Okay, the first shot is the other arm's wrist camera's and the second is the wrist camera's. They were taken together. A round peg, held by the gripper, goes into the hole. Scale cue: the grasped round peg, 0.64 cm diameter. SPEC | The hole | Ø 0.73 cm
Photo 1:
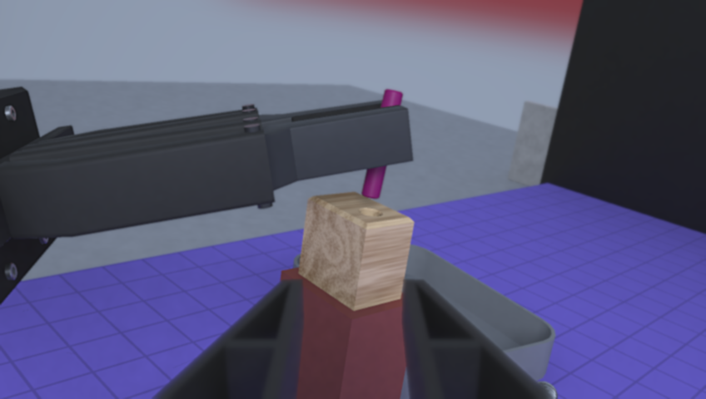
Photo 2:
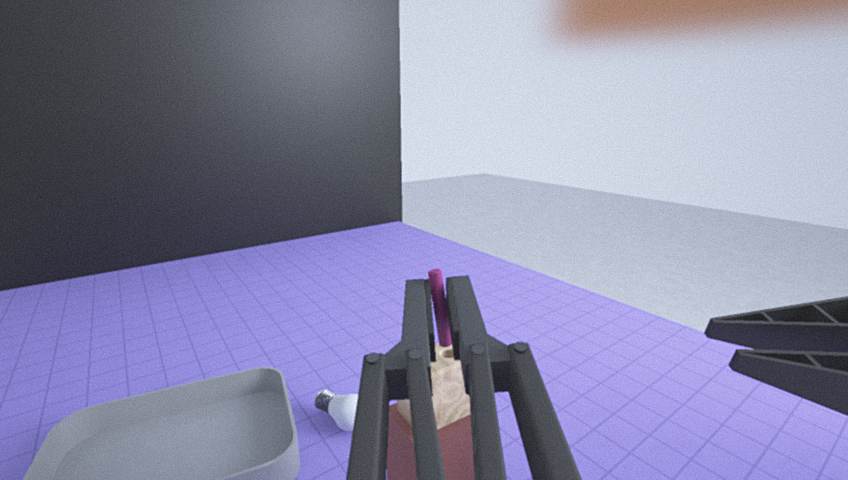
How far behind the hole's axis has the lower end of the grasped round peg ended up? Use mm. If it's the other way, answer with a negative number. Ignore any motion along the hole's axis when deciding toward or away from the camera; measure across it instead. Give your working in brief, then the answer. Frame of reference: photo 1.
Photo 1: tip at [370, 197], hole at [370, 212]
Photo 2: tip at [445, 344], hole at [448, 353]
Let g be the gap along the axis, d the offset away from photo 1's camera, and s the offset to the right in photo 1
s ≈ -0.9 mm
In photo 1 it looks 4.9 mm out along the axis: 0.95 g + 0.31 d = 4.9
In photo 2 it looks -1.2 mm across the axis (right is positive): -0.99 d + 0.14 s = -1.2
Solving: g = 4.8 mm, d = 1.1 mm
Answer: 1.1
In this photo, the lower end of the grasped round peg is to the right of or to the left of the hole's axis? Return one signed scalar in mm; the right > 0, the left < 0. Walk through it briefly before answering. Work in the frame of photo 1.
Tip at [370, 197], hole at [370, 212]
Gap along the axis ≈ 4.8 mm
Pushed straight in, it lands at [367, 210]
Its miss has a component of 2.8 px to the left
Scale that way ≈ 2.98 px/mm
Offset = 2.8 / 2.98 = 0.9 mm
Answer: -0.9
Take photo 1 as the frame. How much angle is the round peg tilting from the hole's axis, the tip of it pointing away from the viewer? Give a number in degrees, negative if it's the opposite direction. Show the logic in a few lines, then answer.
Tip at [370, 197]
30 mm back along its center line: [390, 109]
If it were straight, that would be at [383, 109]
The difference has a component of 2.4 px away from the viewer
At about 0.47 px/mm, that's 2.4 / 0.47 = 5.1 mm
Its upper end leans asin(5.1 / 30) = 10° that way, so its tip points toward the viewer
Answer: -10
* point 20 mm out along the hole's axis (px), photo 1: [379, 154]
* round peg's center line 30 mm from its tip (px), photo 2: [436, 283]
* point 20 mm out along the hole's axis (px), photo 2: [449, 314]
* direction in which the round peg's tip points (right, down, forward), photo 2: [0.15, 0.97, 0.19]
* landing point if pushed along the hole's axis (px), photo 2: [445, 353]
